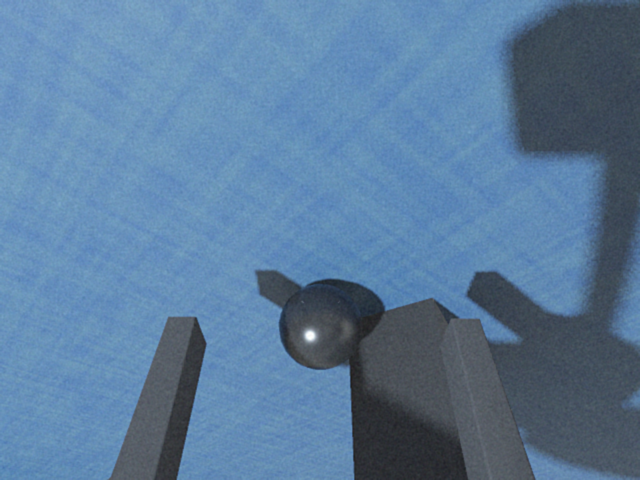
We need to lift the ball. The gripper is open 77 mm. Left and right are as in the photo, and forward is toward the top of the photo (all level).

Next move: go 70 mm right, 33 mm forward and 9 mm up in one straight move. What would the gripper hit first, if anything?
Nothing
